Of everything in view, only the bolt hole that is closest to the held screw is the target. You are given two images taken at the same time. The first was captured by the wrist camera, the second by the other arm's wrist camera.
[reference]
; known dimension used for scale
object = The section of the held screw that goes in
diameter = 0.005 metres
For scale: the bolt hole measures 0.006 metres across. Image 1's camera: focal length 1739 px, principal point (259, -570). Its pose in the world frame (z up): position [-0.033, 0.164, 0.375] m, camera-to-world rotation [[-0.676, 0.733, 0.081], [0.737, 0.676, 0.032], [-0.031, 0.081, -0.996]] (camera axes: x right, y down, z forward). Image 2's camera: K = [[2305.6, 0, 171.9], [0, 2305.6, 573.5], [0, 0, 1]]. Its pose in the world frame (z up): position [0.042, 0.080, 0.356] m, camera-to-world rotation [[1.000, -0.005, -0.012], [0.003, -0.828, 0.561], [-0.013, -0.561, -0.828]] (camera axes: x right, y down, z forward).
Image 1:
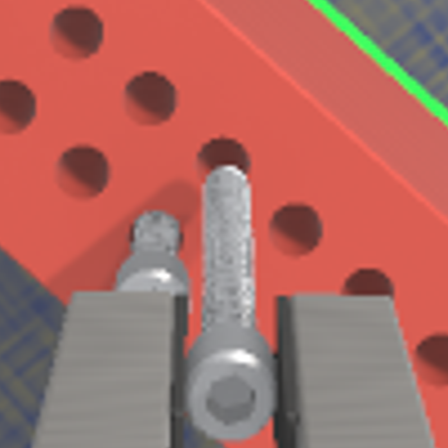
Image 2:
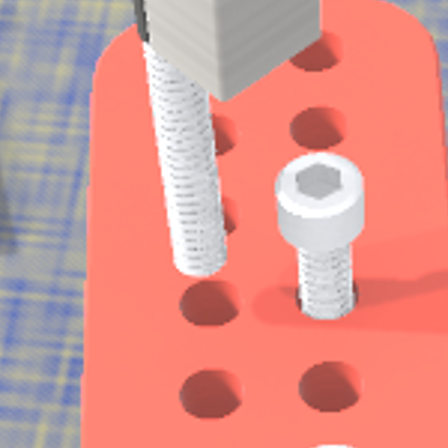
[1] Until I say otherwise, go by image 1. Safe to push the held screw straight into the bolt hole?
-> Yes. It's lined up and straight, so guide it straight in.
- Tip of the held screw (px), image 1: (226, 188)
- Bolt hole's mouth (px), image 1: (222, 164)
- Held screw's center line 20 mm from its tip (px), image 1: (228, 284)
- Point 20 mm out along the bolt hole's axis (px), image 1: (224, 253)
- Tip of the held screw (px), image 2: (201, 258)
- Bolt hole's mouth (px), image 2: (211, 303)
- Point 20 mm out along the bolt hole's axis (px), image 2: (190, 151)
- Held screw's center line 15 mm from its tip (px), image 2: (185, 141)
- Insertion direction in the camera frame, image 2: [0.10, 0.56, 0.82]
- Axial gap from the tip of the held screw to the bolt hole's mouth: 6.0 mm
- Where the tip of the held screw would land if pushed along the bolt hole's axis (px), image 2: (207, 301)
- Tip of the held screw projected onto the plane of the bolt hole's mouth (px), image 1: (226, 163)
